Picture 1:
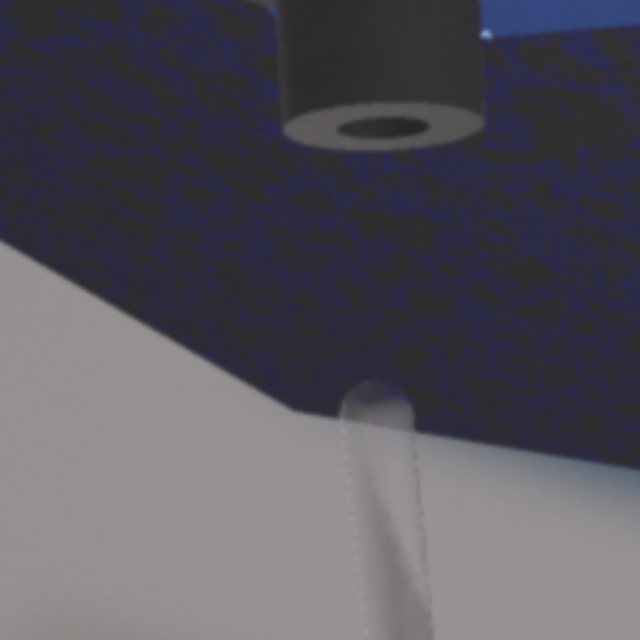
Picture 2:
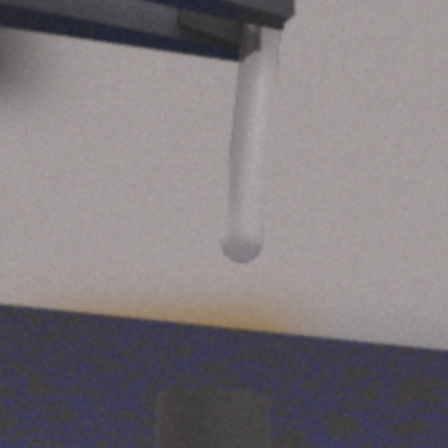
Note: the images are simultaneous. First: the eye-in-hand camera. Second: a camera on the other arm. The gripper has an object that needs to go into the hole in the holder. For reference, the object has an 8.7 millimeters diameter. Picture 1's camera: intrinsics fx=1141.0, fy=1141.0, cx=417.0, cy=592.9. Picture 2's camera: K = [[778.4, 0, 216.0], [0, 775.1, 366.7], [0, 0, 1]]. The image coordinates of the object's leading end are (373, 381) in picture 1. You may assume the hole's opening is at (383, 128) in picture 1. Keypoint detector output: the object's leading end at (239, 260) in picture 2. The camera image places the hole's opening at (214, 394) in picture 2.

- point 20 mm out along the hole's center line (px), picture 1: (391, 309)
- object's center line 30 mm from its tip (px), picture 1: (397, 618)
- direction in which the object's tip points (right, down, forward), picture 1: [-0.09, -0.96, -0.27]
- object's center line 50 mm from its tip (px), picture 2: (260, 51)
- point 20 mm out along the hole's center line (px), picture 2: (217, 298)
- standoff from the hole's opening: 28.0 mm
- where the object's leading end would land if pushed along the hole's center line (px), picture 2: (236, 395)
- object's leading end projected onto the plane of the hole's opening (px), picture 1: (361, 136)
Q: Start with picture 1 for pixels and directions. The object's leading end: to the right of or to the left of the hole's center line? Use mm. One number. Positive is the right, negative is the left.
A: -2.6
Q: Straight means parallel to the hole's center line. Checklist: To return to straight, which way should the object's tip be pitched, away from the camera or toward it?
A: The tip should be pitched 5.8° away from the camera.
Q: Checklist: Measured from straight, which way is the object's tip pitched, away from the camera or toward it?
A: The tip is pitched 5.8° toward the camera.
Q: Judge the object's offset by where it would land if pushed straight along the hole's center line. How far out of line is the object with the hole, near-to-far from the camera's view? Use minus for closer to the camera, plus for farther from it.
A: +3.6 mm
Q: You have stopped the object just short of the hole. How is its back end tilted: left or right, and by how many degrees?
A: Right, 3.2°
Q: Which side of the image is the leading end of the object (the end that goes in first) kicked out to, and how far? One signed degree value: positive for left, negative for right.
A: 3.2°
